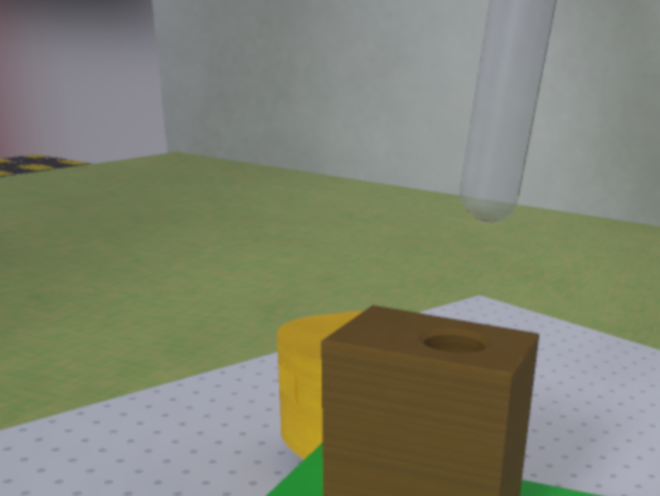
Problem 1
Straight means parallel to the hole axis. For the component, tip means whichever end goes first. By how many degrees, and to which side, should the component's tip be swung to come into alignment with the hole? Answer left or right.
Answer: 5 degrees, right

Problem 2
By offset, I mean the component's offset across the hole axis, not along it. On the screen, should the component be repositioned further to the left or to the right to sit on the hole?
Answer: It should be repositioned further to the left.

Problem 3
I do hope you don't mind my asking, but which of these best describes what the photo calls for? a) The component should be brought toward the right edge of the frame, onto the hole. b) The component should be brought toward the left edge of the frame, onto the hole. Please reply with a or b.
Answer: b

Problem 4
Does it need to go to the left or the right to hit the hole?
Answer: left

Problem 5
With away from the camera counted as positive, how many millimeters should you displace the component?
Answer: -3 mm

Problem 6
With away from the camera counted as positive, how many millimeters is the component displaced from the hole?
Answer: 3 mm

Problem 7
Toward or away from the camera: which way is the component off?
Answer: Away from the camera
